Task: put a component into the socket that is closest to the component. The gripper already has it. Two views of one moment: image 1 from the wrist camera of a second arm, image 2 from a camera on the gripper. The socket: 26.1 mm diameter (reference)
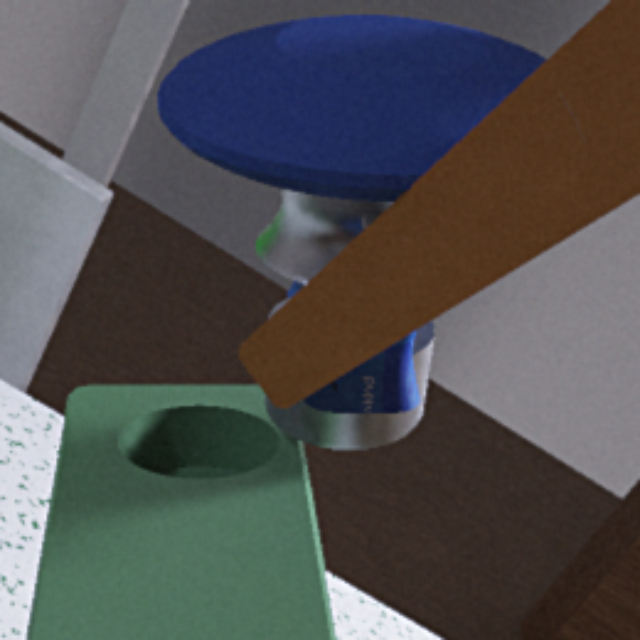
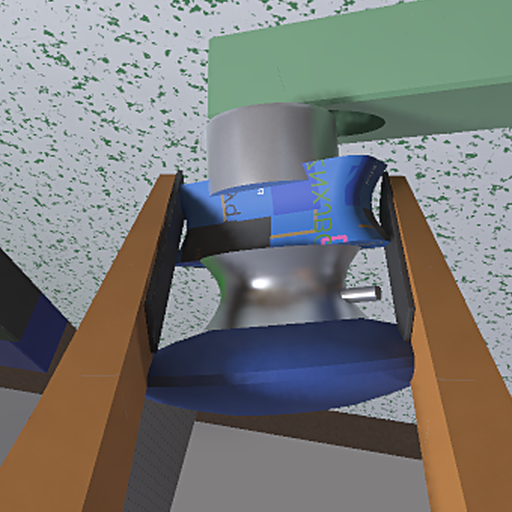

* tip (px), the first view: (342, 409)
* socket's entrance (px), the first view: (199, 440)
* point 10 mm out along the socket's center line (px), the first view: (199, 380)
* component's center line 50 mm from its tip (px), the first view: (377, 62)
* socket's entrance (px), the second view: (326, 124)
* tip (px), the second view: (269, 121)
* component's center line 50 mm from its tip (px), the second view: (291, 390)
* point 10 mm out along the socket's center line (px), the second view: (327, 169)
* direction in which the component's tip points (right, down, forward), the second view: [-0.08, -0.97, 0.23]
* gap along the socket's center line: 3.9 mm
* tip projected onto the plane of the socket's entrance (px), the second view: (269, 102)
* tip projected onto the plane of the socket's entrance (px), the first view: (340, 432)

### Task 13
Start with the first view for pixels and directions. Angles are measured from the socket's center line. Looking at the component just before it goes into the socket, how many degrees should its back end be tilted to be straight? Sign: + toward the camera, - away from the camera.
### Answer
-5°

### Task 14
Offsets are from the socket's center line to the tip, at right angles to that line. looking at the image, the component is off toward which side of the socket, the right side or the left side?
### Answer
the right side

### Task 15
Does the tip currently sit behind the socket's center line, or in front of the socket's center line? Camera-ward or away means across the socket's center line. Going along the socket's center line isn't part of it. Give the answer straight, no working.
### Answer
behind

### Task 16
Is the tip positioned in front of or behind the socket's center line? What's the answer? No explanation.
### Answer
behind

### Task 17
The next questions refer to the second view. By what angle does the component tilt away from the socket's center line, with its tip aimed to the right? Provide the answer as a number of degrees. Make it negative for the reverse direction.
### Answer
-4
